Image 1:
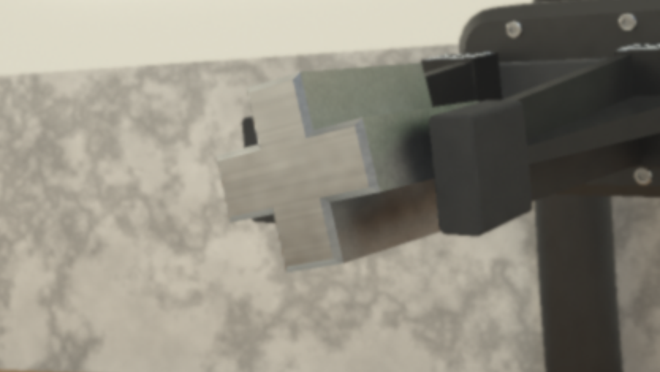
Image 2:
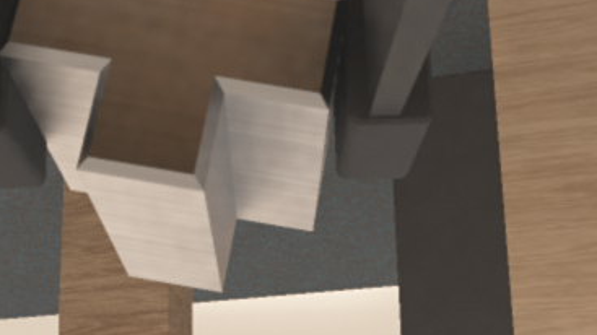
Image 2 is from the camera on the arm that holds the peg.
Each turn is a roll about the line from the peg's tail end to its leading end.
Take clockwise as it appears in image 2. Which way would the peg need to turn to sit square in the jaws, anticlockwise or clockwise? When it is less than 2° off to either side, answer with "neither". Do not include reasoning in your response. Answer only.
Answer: Anticlockwise
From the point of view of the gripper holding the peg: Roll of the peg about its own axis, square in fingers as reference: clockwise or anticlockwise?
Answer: Clockwise
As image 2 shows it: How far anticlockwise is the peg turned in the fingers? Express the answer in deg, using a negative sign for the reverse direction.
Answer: -12
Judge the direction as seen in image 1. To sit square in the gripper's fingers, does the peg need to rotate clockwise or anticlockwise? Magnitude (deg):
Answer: 12° clockwise
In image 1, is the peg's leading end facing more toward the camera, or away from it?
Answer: Toward
